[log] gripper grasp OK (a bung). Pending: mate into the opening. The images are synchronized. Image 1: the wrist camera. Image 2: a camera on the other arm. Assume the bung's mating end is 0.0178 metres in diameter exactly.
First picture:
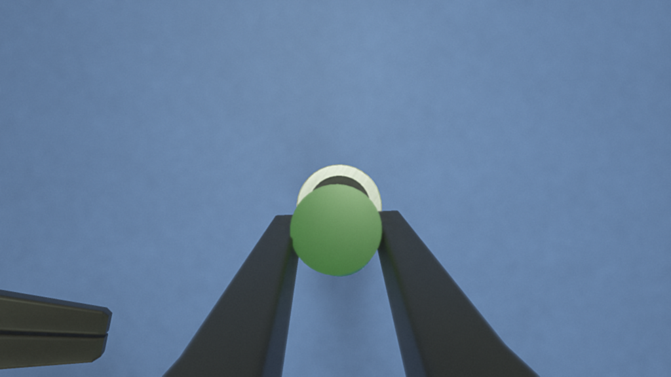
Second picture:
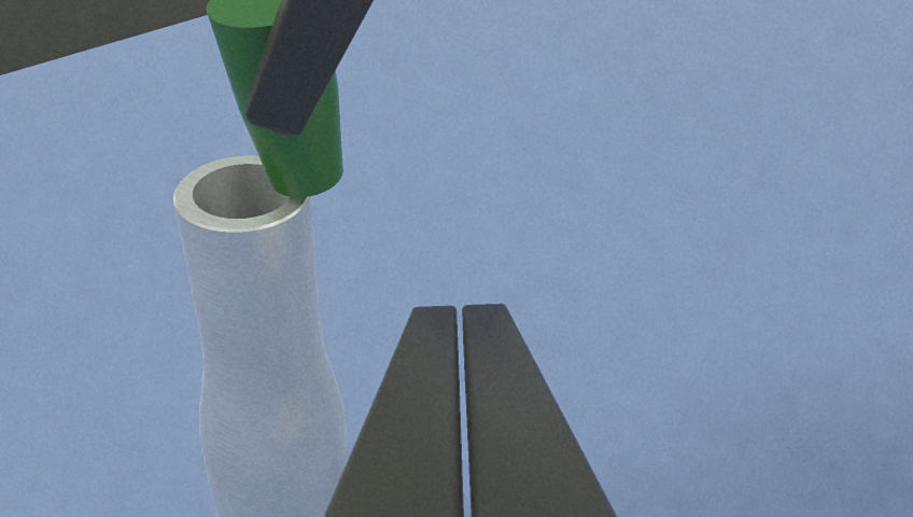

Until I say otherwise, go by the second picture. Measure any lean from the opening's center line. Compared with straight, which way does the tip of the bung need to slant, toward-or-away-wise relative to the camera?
Toward the camera

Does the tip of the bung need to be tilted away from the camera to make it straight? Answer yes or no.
no
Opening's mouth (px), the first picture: [339, 206]
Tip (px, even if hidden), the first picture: [342, 247]
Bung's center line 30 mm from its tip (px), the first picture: [337, 232]
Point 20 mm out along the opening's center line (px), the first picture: [339, 200]
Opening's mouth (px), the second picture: [243, 190]
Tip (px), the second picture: [306, 174]
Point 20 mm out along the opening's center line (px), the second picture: [230, 94]
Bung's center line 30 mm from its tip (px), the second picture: [272, 28]
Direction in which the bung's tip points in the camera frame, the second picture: [0.06, 0.73, 0.68]
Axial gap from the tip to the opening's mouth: 2.5 mm
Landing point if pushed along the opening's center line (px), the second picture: [307, 185]
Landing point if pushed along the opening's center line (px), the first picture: [342, 247]

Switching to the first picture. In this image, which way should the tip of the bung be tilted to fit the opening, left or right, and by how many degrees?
Left, 3 degrees

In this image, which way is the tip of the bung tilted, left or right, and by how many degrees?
Right, 3 degrees
